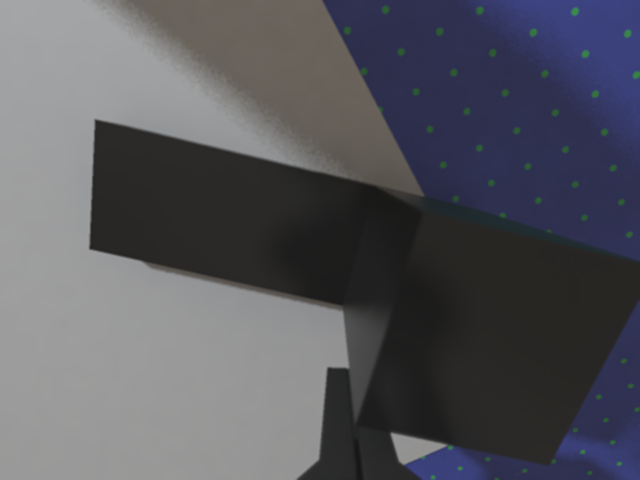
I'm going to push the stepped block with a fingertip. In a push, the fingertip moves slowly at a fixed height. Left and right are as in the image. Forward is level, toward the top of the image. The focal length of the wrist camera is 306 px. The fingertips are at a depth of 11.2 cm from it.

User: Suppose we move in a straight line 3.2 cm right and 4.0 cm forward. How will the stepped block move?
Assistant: It slides, and turns counterclockwise by about 25° (seen from above).
